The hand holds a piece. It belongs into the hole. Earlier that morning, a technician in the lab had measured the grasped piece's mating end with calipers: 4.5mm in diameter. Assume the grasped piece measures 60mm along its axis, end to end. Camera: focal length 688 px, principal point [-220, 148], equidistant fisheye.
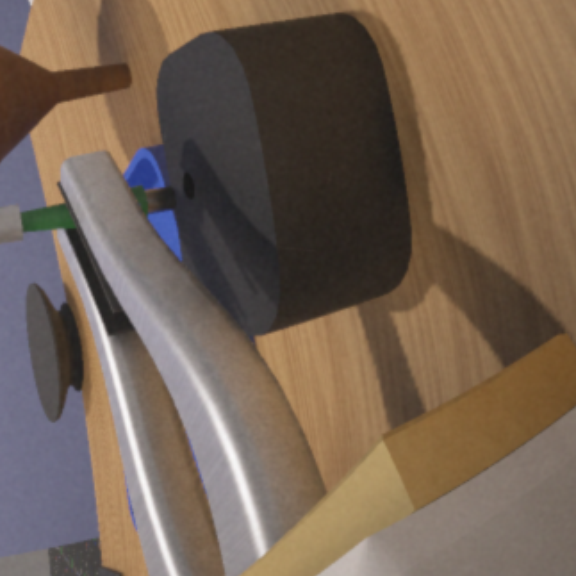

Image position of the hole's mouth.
[188, 186]
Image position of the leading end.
[172, 197]
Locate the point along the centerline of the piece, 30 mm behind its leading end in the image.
[17, 222]
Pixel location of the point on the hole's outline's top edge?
[186, 172]
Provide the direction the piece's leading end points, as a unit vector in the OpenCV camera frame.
[0.95, -0.15, -0.28]
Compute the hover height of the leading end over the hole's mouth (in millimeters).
3.2 mm
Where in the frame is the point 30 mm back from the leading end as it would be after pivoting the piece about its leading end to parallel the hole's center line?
[20, 228]
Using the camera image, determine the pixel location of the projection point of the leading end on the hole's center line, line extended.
[173, 189]
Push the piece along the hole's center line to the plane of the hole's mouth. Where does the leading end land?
[187, 194]
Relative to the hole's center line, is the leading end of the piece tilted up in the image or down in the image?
Down
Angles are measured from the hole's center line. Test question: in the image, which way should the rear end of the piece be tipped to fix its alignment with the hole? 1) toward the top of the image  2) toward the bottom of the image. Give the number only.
2
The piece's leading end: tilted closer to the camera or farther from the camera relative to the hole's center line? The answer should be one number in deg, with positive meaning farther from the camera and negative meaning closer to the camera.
-8
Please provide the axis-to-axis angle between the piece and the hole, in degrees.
8°
